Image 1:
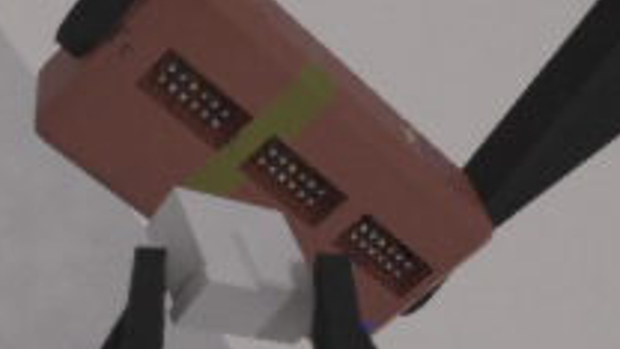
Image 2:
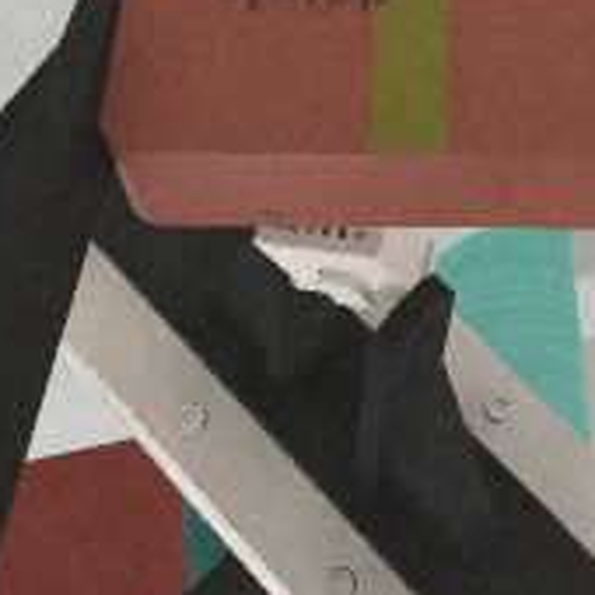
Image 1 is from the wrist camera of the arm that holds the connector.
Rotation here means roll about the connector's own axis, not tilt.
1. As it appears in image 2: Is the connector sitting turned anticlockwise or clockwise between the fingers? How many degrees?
32° anticlockwise
